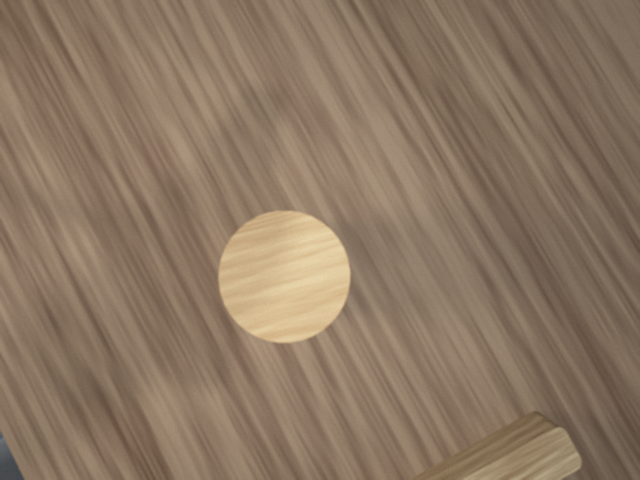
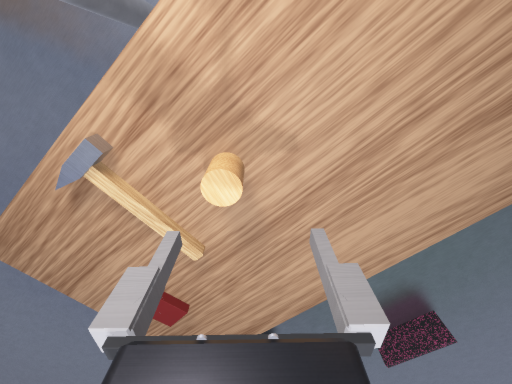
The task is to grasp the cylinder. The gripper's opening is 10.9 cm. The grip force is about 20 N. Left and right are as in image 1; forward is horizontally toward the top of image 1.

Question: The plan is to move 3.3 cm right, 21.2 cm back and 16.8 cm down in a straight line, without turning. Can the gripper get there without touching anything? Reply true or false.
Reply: true
